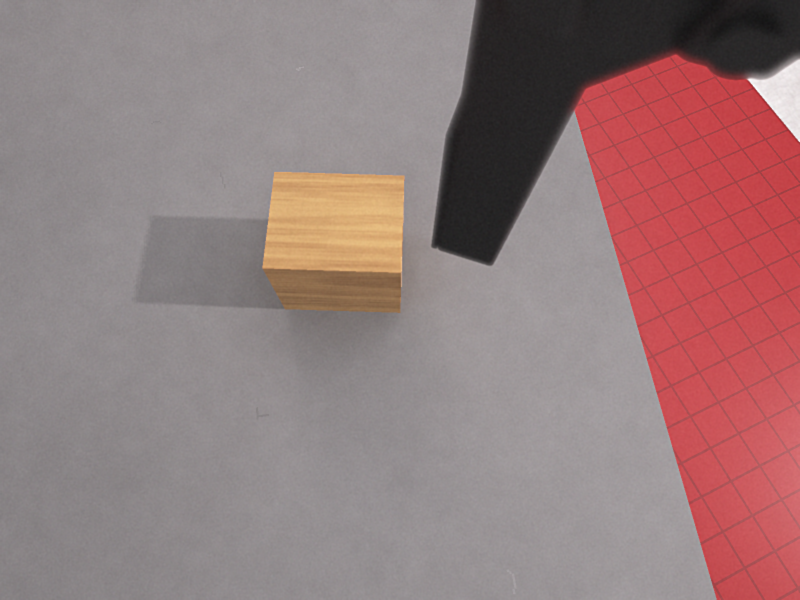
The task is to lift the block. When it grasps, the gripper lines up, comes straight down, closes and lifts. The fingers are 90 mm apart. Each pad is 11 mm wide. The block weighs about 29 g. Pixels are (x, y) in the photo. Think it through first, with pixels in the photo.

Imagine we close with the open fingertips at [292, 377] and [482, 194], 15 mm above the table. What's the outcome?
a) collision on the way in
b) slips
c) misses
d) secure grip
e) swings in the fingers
Way in: clear.
The fingers overlap it by 21 mm from their tips.
They meet a corner or a slope.
That's too steep for friction to hold.
Answer: b
